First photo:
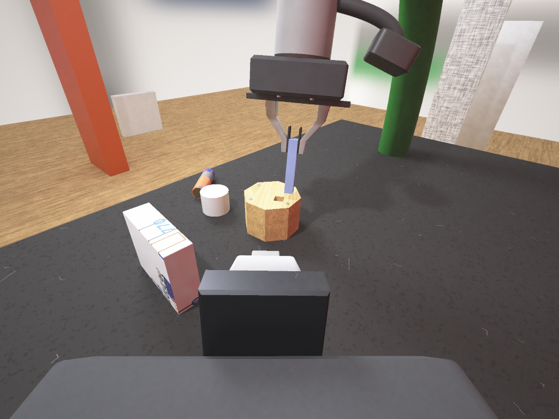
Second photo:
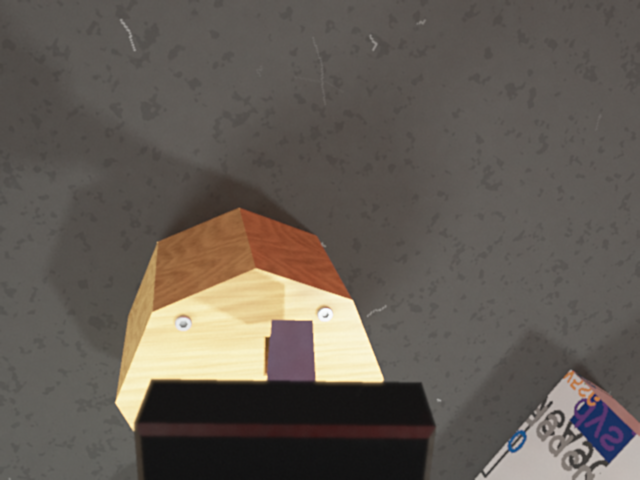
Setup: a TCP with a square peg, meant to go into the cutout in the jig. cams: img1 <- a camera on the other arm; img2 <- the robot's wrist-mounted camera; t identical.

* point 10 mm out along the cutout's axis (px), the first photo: (279, 191)
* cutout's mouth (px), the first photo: (279, 198)

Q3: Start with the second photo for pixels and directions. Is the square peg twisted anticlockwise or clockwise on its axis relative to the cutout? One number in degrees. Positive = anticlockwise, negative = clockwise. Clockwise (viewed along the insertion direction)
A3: 0
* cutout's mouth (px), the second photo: (286, 354)
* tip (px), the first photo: (288, 192)
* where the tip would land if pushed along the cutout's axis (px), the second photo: (285, 317)
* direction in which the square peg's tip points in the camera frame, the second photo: [-0.03, -0.35, 0.93]
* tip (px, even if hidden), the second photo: (291, 336)
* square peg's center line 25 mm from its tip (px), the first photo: (290, 173)
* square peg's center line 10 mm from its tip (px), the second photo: (291, 357)
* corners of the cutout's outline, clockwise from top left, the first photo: (275, 195), (284, 196), (282, 201), (273, 200)
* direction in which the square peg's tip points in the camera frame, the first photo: [-0.08, 0.91, 0.40]
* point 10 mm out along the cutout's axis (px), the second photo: (292, 374)

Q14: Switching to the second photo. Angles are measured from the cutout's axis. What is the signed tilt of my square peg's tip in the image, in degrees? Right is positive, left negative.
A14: 9°

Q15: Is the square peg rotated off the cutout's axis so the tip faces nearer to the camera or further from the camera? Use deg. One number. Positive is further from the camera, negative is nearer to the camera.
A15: 4

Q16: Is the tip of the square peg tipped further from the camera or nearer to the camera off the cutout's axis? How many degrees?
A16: 4° further

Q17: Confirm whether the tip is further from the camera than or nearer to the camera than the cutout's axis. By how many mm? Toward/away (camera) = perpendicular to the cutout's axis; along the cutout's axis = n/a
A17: 11.7 mm nearer

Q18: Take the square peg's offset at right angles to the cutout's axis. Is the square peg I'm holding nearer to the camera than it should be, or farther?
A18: It's nearer than it should be.
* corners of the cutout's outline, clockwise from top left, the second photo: (265, 337), (308, 334), (306, 371), (264, 374)
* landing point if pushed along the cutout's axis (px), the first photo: (288, 199)
